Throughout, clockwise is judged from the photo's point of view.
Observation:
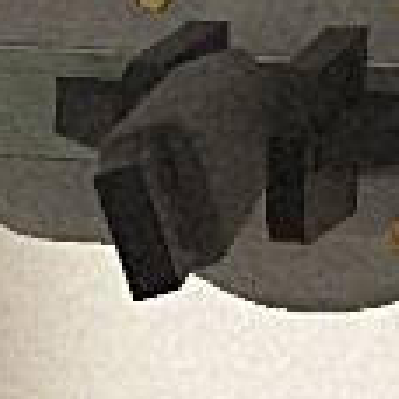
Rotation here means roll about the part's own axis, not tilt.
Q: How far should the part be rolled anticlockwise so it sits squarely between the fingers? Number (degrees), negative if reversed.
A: -20
